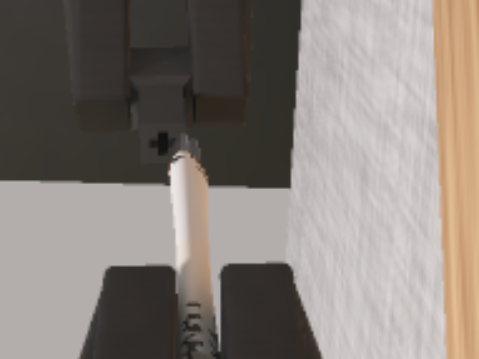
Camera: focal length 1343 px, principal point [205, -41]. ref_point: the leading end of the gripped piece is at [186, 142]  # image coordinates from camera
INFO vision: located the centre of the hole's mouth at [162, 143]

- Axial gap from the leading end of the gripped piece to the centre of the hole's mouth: 0 mm
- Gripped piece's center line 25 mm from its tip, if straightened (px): [191, 236]
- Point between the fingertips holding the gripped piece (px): [199, 321]
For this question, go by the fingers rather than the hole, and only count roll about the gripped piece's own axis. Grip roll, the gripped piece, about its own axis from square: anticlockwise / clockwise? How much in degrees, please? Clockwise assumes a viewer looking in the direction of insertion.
Hard to tell from this view: somewhere between 8° clockwise and 21° anticlockwise. I'd look again from closer, or from another side.
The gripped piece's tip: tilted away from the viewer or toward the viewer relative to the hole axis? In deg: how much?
0°
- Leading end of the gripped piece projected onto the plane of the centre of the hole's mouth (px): [186, 142]
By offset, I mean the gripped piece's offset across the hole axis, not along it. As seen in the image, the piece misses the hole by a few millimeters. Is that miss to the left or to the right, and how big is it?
To the right, 4 mm
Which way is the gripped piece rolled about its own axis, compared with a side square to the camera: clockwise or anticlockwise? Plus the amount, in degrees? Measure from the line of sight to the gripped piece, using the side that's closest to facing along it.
Can't tell exactly from this view: probably between 10° clockwise and 19° anticlockwise. I'd look again from closer, or from another side.
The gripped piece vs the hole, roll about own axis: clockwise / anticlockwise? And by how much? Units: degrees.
Unclear from this view: probably between 8° anticlockwise and 37° anticlockwise. I'd look again from closer, or from another side.
